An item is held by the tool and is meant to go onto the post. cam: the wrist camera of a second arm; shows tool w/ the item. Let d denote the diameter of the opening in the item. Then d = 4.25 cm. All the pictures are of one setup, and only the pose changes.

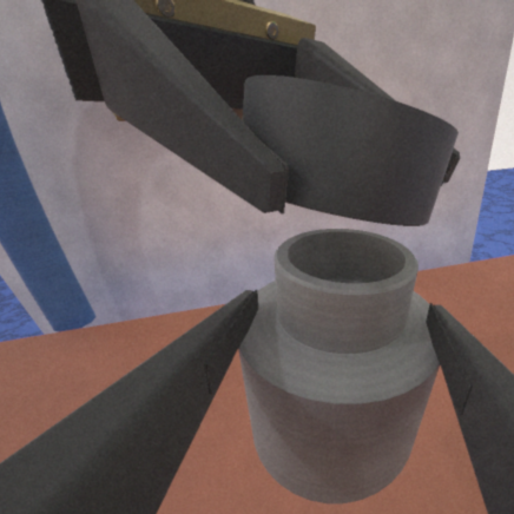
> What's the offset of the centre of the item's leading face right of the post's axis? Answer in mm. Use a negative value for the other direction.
-4
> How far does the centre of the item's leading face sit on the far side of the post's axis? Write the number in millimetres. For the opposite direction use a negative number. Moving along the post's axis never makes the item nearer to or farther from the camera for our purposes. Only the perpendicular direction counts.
-3
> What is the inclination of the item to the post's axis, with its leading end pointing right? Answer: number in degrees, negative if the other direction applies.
-9
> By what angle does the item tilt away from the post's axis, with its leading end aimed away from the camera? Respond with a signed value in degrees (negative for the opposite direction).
-8
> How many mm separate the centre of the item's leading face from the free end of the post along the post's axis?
16 mm

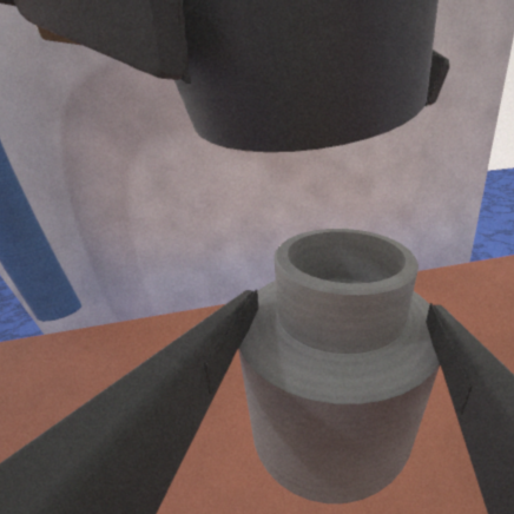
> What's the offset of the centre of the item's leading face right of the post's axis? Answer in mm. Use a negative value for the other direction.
-10
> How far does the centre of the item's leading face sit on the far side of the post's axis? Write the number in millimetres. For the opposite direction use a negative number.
-6
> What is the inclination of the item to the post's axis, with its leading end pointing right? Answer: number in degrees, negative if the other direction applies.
8
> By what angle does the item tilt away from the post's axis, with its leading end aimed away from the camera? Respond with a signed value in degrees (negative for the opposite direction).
16
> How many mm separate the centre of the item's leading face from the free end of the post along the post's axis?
36 mm

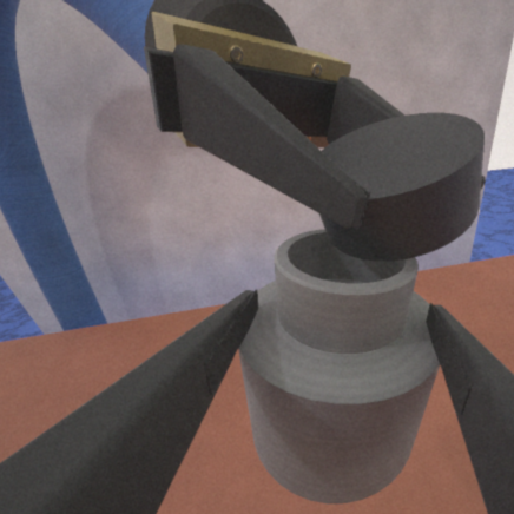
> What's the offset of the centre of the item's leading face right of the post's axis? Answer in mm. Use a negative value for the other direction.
14
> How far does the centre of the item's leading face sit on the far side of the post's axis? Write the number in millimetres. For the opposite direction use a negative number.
15
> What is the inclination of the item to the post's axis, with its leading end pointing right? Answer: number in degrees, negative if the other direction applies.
17
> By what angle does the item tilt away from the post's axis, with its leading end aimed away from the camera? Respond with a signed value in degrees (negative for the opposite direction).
18
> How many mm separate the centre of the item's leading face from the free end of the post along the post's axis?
10 mm

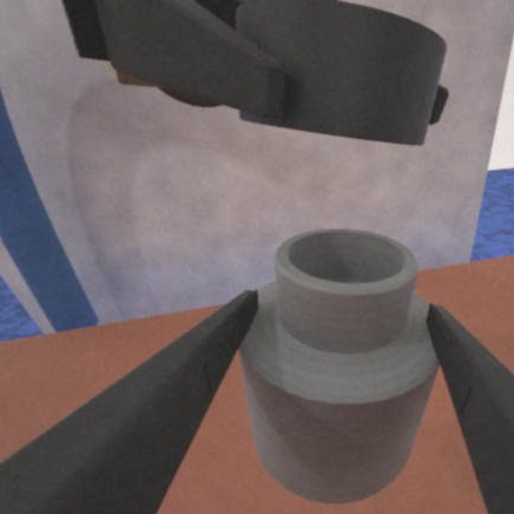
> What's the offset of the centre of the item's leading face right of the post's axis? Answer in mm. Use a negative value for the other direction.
-5
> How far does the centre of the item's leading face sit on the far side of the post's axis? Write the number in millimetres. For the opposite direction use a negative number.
9
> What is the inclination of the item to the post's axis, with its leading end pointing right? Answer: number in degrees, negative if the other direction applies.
-4
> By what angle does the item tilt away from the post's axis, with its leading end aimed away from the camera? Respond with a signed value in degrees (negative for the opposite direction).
-2
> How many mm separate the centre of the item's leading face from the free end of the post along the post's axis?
30 mm

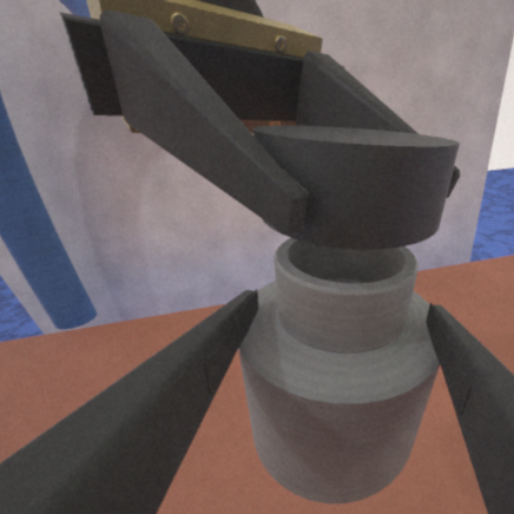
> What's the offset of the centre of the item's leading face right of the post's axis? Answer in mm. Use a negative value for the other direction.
0
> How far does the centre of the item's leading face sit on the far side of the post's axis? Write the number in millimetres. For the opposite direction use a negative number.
0
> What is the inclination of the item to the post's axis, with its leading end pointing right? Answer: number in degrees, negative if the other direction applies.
0
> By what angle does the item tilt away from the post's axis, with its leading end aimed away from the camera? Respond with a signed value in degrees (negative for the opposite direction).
0
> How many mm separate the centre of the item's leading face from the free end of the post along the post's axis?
12 mm

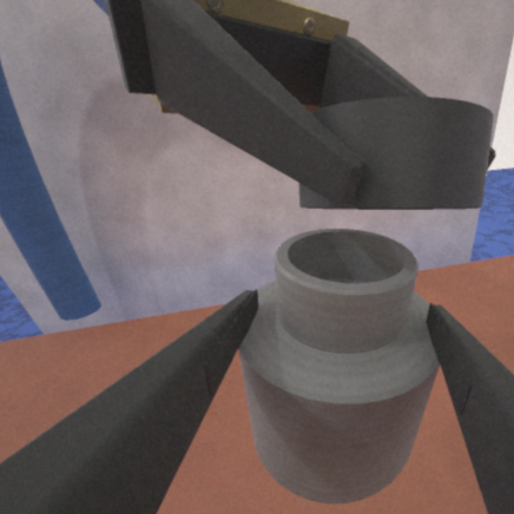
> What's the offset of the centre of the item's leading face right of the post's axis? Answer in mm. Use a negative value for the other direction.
10
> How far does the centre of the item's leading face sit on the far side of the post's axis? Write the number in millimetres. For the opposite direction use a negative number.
2
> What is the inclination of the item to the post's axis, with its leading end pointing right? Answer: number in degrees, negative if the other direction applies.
5
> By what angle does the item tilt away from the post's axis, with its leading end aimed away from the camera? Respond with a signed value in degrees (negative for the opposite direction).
-15
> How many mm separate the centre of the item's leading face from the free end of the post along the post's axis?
14 mm

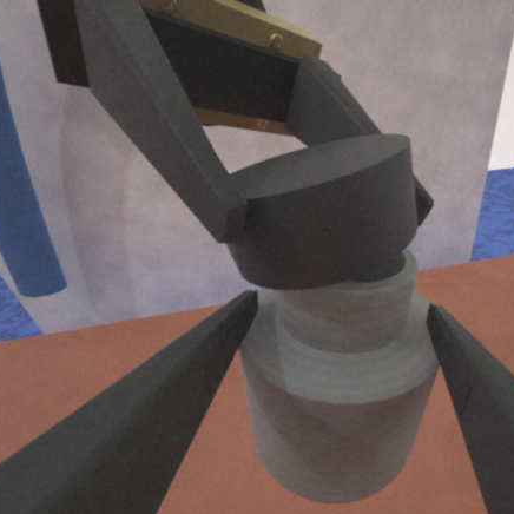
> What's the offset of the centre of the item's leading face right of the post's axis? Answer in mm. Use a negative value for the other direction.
-6
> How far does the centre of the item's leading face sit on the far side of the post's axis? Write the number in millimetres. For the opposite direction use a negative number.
-5
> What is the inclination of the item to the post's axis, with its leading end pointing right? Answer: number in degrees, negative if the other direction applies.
16
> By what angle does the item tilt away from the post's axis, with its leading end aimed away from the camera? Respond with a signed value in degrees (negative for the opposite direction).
3
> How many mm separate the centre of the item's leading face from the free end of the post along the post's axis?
7 mm

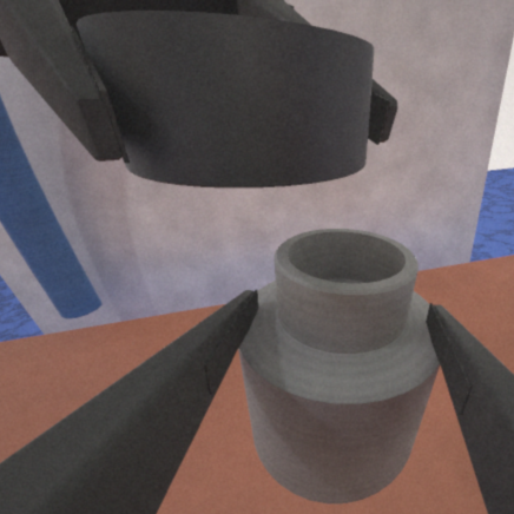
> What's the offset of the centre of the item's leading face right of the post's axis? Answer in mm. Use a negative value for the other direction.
-22
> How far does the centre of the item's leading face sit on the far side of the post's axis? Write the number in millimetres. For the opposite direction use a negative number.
-8
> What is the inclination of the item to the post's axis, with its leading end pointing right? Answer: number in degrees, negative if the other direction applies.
2
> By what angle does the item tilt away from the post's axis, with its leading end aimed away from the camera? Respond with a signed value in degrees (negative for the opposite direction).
1
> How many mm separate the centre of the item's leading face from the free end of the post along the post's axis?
25 mm
